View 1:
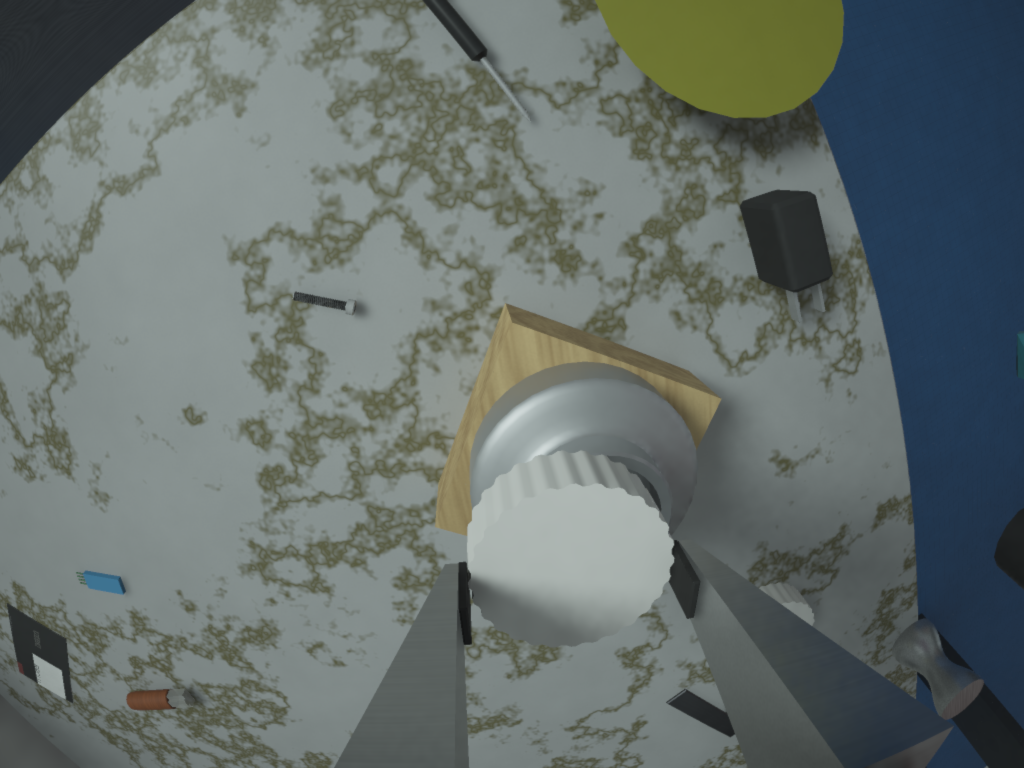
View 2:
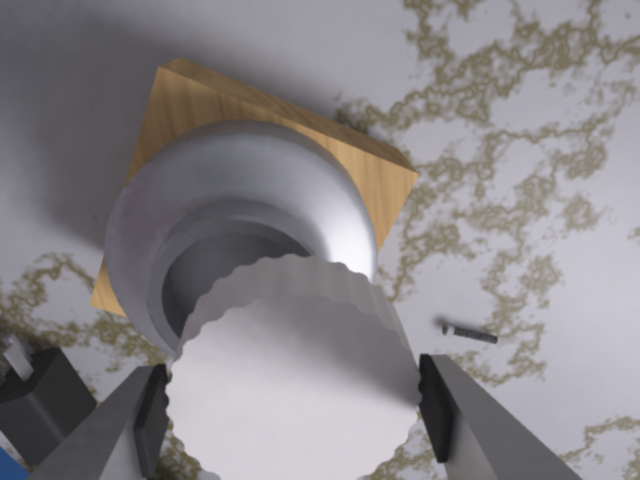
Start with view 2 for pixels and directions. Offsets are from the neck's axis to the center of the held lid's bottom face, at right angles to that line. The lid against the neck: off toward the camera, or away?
away
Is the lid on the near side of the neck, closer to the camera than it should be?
No
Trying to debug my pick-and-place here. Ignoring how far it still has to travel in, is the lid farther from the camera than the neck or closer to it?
Farther
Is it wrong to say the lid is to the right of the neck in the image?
No
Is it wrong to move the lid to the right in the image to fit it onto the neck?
Yes
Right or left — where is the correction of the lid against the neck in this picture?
Left
